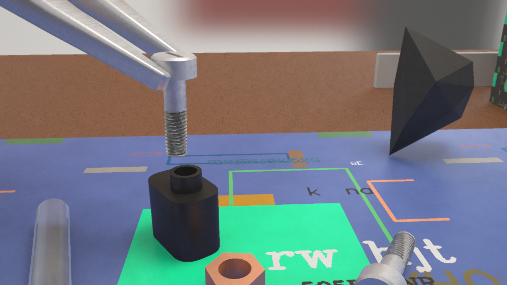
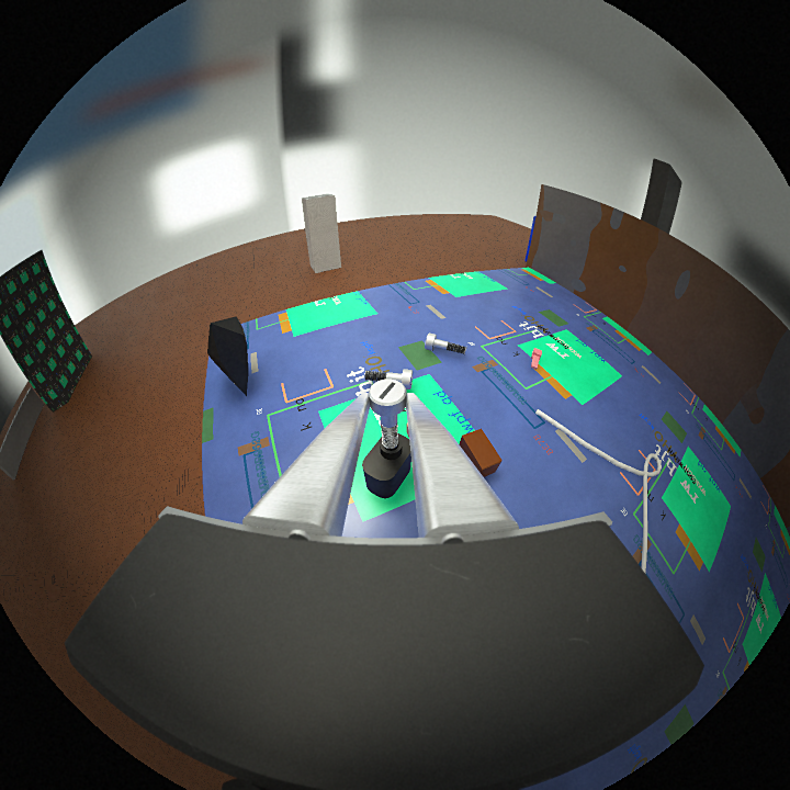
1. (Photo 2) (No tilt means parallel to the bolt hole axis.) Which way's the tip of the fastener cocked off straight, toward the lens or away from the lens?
Toward
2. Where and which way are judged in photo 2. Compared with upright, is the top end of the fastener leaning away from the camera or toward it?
away
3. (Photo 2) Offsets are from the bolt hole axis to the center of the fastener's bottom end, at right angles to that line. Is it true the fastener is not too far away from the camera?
Yes
